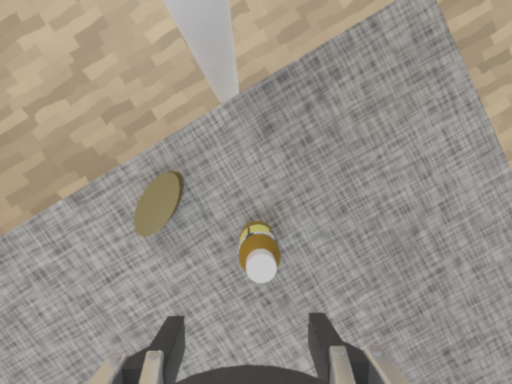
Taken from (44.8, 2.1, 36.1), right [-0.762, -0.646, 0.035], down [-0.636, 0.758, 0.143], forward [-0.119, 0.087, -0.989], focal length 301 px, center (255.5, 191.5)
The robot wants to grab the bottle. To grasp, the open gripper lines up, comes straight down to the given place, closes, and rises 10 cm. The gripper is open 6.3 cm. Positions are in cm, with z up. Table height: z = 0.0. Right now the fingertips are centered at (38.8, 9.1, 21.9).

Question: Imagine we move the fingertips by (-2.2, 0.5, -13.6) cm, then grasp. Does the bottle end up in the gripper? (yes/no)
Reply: yes

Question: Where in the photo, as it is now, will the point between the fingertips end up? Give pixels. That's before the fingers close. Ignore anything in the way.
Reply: (260, 263)

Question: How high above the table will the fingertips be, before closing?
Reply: 8.3 cm

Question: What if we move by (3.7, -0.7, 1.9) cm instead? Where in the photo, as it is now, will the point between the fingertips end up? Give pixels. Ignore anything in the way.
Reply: (192, 295)

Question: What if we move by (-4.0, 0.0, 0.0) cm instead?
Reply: (305, 375)

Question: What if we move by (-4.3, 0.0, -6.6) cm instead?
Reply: (290, 311)

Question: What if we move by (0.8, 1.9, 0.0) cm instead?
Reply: (211, 348)
